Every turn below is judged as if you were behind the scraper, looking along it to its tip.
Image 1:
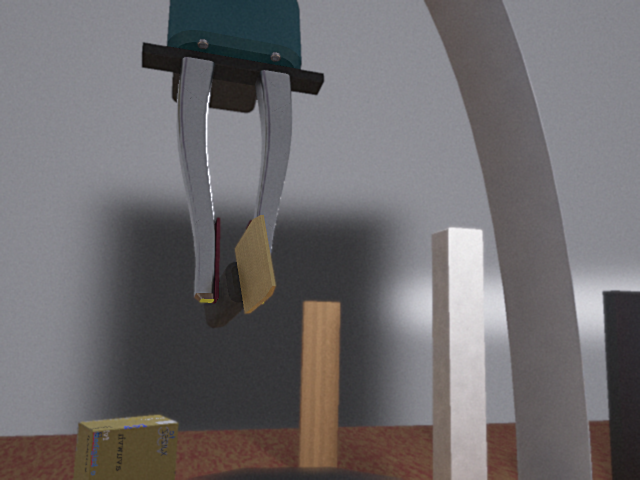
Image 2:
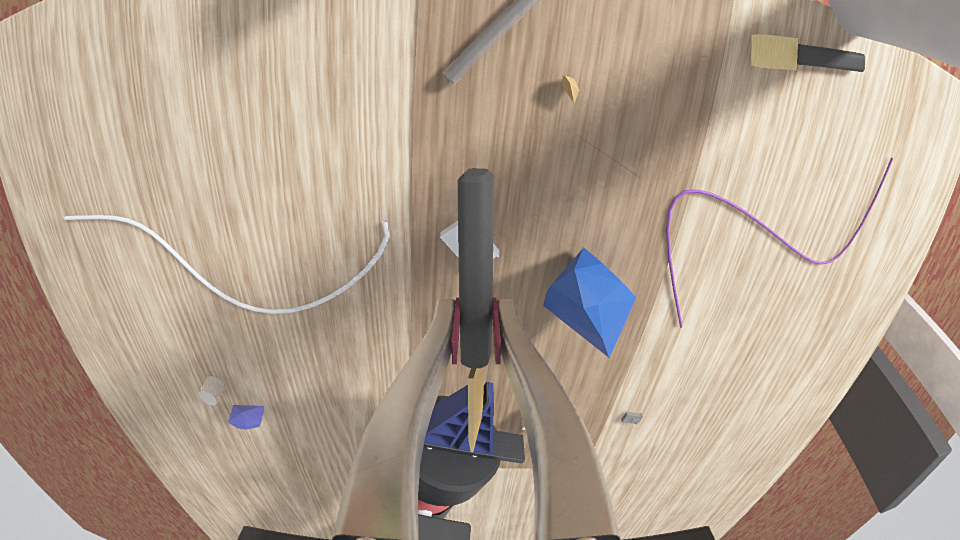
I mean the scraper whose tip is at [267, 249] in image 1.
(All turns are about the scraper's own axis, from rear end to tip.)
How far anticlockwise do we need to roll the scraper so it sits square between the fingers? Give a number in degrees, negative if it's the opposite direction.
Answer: 10
